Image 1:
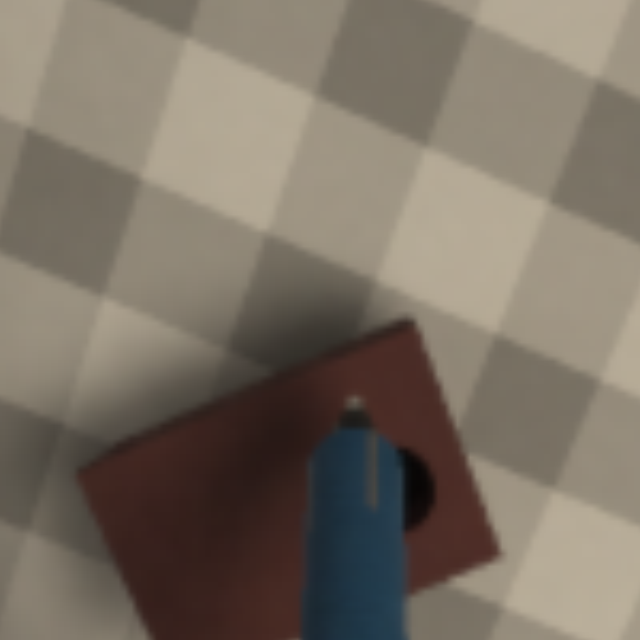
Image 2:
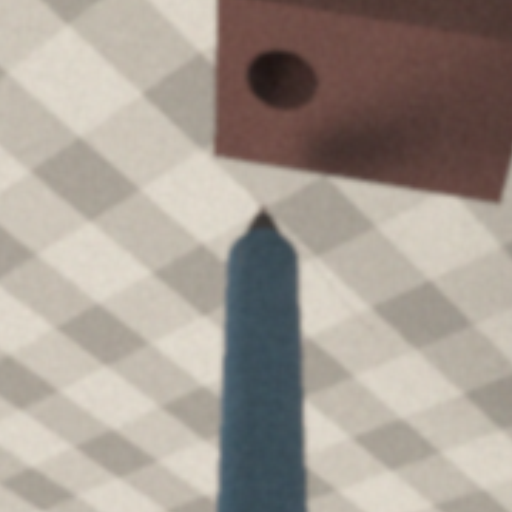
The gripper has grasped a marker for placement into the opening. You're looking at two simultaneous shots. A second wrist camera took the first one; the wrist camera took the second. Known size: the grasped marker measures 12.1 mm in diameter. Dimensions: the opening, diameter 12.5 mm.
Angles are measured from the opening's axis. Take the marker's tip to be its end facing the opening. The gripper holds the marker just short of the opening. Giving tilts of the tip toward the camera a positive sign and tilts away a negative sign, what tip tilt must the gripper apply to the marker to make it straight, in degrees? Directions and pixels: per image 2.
+21°
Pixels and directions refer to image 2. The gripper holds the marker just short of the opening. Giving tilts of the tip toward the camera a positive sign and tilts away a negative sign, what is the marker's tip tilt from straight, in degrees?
-21°
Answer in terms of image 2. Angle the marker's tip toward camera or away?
toward
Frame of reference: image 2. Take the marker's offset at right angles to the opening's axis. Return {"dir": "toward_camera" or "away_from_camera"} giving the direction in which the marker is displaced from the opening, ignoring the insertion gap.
{"dir": "away_from_camera"}
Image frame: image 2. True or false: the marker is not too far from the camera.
False
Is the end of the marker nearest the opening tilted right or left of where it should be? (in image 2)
left
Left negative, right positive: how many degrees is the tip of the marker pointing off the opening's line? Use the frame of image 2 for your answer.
-6°
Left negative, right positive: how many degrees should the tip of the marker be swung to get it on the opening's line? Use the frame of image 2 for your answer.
6°
